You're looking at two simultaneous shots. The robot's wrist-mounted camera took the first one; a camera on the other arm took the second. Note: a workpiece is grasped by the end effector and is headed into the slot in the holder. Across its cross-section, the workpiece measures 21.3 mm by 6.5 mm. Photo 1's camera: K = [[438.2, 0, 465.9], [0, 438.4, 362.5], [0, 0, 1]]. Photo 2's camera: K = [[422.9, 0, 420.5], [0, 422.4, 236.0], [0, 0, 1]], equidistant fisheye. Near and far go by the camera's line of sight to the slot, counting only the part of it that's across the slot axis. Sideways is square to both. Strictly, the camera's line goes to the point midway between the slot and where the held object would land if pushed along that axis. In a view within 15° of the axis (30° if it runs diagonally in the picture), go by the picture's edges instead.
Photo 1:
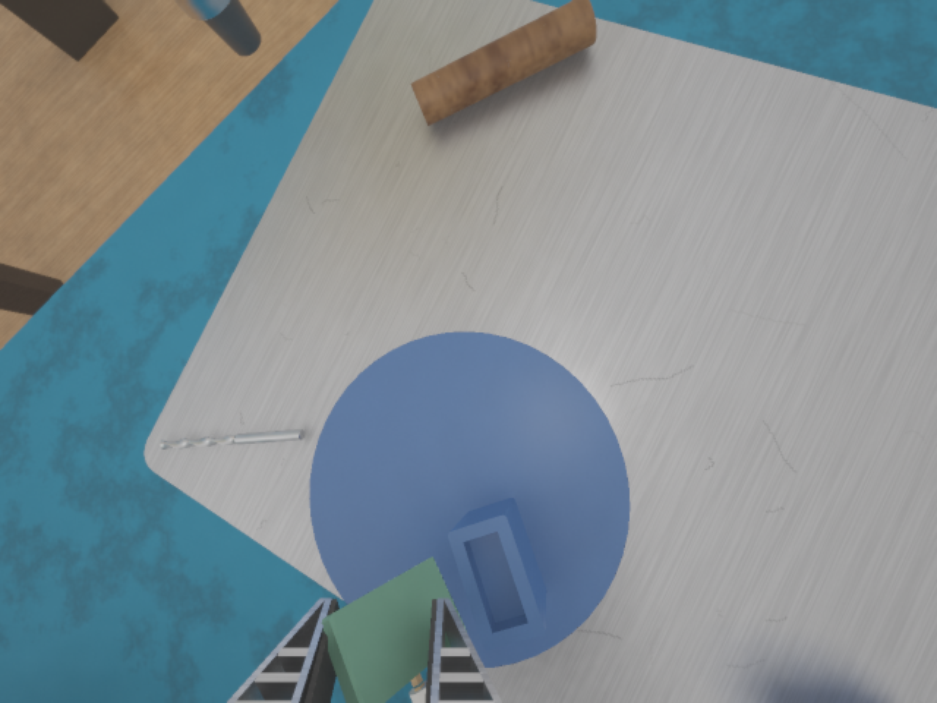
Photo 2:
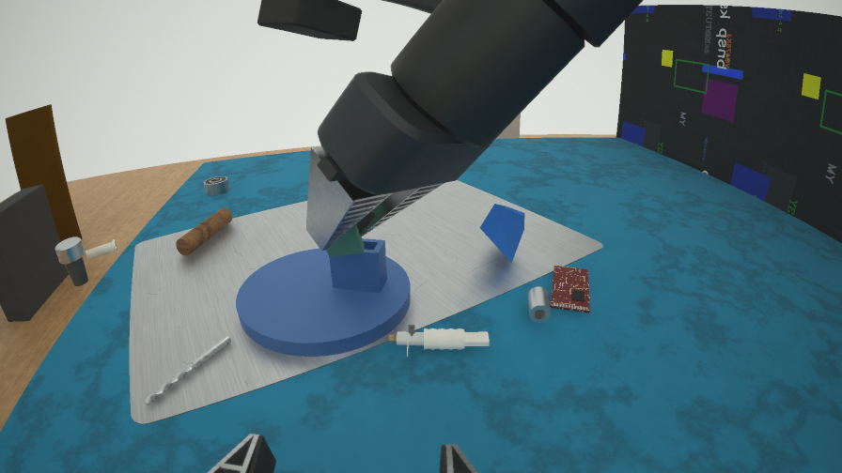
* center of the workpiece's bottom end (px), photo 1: [444, 595]
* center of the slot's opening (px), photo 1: [494, 581]
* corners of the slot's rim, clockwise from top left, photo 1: [463, 542], [497, 531], [528, 623], [492, 633]
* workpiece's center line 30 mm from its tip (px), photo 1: [356, 656]
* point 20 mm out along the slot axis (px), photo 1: [484, 612]
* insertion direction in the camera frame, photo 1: [0.19, 0.12, 0.97]
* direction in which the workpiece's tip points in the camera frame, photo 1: [0.63, -0.05, 0.78]
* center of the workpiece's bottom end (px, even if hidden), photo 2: [347, 251]
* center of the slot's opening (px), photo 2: [356, 244]
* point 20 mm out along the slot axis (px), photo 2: [354, 215]
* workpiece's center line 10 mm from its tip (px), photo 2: [342, 241]
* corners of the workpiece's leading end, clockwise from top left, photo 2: [331, 249], [363, 245], [363, 252], [331, 256]
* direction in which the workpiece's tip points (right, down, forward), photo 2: [0.11, 0.58, 0.81]
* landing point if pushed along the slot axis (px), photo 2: [347, 255]
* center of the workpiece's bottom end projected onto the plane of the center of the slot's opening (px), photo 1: [446, 592]
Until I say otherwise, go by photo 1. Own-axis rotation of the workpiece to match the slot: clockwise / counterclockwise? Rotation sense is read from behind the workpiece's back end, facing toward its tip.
clockwise
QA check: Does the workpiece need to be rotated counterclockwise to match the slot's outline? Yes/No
No
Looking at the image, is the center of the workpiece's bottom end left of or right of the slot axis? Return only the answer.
left
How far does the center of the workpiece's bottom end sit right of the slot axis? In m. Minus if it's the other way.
-0.0109
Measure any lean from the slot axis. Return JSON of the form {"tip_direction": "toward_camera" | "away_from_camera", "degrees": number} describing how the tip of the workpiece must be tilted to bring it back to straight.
{"tip_direction": "away_from_camera", "degrees": 22}
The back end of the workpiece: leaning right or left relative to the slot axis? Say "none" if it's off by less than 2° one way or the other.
left
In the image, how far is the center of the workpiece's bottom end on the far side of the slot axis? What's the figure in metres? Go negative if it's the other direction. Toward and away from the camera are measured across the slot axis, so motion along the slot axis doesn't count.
+0.0097
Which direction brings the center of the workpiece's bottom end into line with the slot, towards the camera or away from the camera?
towards
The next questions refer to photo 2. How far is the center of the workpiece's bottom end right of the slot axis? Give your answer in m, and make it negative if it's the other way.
-0.0063
